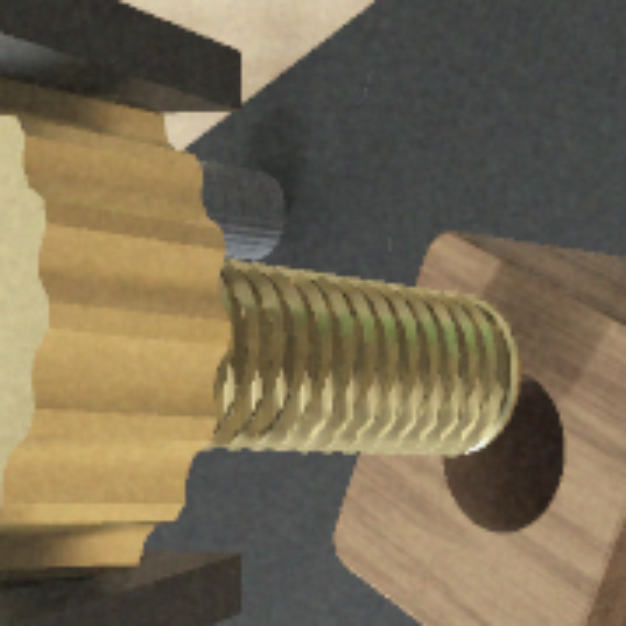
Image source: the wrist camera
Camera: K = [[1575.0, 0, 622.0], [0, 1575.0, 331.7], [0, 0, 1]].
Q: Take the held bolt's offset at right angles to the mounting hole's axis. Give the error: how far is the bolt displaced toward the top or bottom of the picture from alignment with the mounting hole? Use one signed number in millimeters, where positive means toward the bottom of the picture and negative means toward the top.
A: -7.4 mm
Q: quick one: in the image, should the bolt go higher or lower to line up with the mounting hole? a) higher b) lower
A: b
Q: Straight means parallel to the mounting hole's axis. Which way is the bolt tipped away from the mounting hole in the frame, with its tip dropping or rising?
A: dropping
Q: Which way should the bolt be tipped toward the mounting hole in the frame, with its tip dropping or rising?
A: rising
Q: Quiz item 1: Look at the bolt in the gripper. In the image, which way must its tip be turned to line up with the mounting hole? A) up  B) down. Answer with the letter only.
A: A
